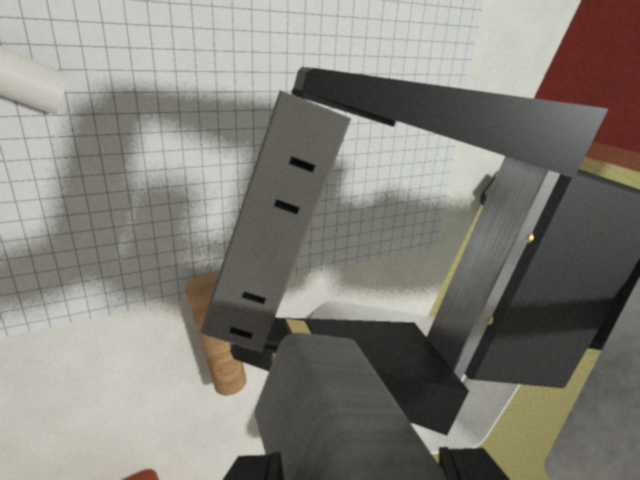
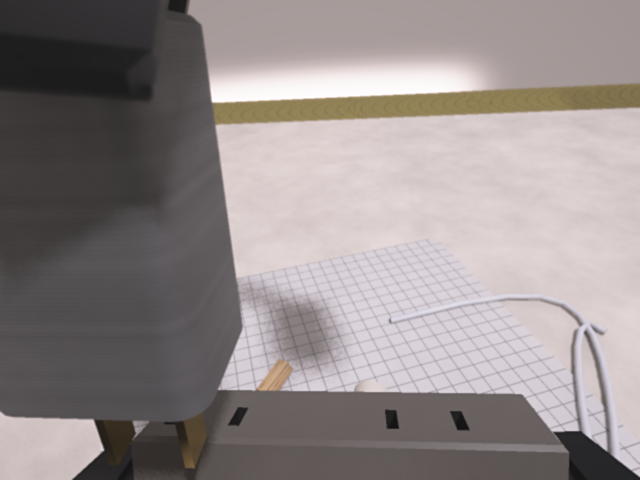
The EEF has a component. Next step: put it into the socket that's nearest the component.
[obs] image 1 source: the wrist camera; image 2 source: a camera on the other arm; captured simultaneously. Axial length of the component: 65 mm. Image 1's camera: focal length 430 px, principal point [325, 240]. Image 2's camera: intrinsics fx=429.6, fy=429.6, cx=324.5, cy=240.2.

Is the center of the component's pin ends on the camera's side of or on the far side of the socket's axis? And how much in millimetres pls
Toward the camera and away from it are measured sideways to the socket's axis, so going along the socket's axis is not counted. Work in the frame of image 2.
Camera's side, 11.5 mm
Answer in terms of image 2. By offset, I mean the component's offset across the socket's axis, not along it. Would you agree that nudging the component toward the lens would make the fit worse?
Yes
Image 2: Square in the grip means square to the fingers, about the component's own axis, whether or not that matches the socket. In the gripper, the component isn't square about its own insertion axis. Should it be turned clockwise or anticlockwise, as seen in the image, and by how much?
anticlockwise, 26°
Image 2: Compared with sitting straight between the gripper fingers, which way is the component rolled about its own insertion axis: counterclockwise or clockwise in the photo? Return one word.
clockwise
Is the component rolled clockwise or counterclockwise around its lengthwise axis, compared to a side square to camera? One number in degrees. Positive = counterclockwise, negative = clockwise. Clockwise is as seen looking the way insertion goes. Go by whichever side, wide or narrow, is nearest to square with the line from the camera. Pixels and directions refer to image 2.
-34
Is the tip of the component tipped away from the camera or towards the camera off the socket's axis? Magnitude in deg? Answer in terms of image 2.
Away, 17°
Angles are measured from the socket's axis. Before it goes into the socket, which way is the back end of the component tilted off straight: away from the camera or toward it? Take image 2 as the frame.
The back end is tilted 17° toward the camera.
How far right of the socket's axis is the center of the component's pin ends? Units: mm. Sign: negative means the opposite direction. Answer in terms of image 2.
-8.5
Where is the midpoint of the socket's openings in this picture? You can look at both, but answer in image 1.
[247, 315]
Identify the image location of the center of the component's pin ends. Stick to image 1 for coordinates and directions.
[287, 338]
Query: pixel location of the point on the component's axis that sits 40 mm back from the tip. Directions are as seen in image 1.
[333, 439]
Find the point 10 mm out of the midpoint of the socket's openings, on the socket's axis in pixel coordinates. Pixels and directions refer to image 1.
[243, 332]
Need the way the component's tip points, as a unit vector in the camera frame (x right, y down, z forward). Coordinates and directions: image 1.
[-0.34, -0.39, 0.86]
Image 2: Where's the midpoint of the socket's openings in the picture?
[207, 415]
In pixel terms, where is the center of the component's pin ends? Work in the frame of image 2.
[160, 451]
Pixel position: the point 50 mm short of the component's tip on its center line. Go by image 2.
[80, 155]
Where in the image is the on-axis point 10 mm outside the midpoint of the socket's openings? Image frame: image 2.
[204, 367]
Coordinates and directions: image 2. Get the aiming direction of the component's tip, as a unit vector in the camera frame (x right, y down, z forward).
[0.04, 0.91, 0.41]
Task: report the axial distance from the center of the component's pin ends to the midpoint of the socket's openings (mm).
1.1 mm
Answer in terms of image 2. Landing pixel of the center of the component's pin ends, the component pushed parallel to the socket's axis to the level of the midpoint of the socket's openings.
[160, 457]
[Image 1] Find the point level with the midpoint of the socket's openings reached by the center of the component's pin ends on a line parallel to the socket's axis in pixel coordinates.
[287, 336]
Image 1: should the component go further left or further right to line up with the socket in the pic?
further left
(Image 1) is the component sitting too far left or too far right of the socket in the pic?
too far right
